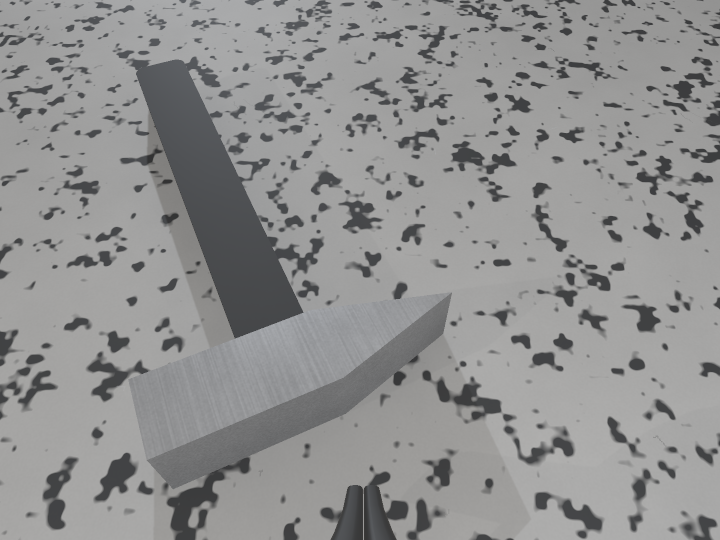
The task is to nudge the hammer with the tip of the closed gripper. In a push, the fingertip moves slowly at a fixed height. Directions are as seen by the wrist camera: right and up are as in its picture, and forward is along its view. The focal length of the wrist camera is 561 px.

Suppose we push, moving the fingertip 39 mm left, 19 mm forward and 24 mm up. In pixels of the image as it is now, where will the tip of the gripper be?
(235, 396)

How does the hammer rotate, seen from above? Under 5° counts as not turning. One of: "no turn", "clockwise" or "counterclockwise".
clockwise
